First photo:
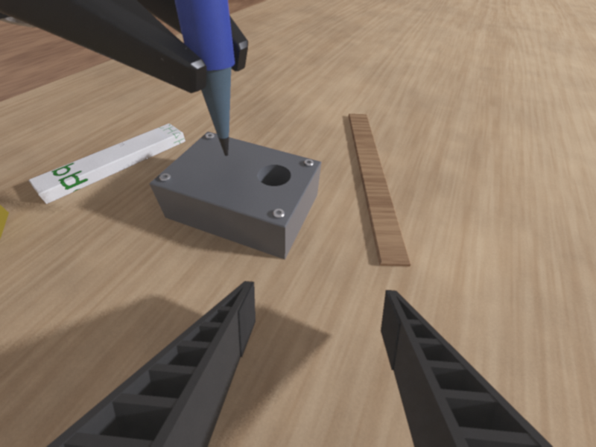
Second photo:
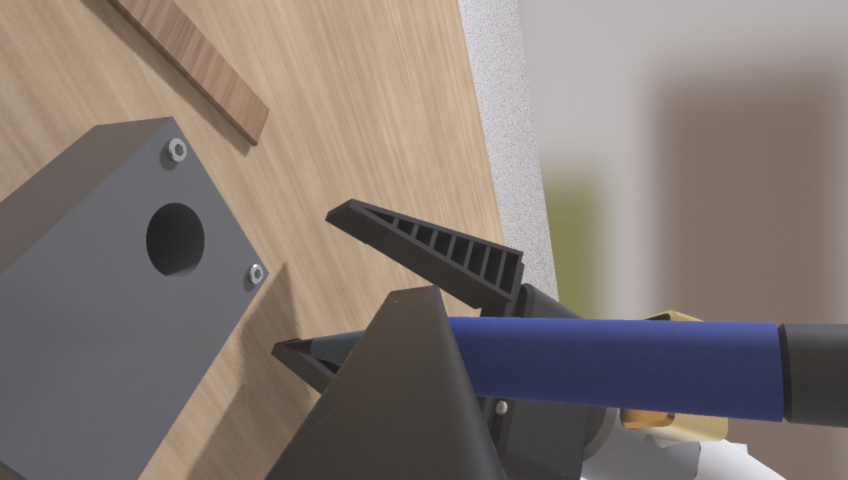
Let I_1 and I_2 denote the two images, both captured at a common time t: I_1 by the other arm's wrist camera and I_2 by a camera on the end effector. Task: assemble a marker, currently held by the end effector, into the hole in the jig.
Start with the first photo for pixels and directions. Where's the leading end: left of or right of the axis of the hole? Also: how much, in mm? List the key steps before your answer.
Leading end at (226, 155), hole at (274, 175)
Gap along the axis ≈ 23.9 mm
Pushed straight in, it lands at (234, 197)
Its miss has a component of 42.1 px left
Scale that way ≈ 2.08 px/mm
Offset = 42.1 / 2.08 = 20.2 mm
Answer: 20.2 mm left

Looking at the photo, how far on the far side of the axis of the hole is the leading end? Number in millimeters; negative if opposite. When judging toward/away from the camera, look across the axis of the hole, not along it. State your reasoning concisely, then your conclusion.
The first photo: leading end at (226, 155), hole at (274, 175)
The second photo: leading end at (286, 345), hole at (177, 240)
Let g be the gap along the axis, d the offset away from the first photo's camera, and s the offset to the right in the first photo
s ≈ -20.3 mm
In the first photo it looks 8.2 mm out along the axis: 0.77 g + 0.64 d + 0.06 s = 8.2
In the second photo it looks 22.1 mm out along the axis: 0.7 g - 0.68 d + 0.21 s = 22.1
Solving: g = 24.0 mm, d = -14.1 mm
Answer: -14.1

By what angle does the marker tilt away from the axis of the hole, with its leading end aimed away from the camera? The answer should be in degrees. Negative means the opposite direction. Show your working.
Leading end at (226, 155)
30 mm back along its center line: (213, 73)
If it were straight, that would be at (212, 77)
The difference has a component of 3.5 px farther from the camera
At about 1.3 px/mm, that's 3.5 / 1.3 = 2.7 mm
Its tail end leans asin(2.7 / 30) = 5° that way, so its leading end points closer to the camera
Answer: -5
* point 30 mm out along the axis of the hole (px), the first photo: (272, 120)
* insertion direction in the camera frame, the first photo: [-0.04, 0.65, 0.76]
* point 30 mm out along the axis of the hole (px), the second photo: (288, 239)
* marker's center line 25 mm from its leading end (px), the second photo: (383, 351)
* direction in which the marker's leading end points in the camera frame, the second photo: [-0.89, 0.04, 0.46]
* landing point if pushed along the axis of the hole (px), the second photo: (202, 339)
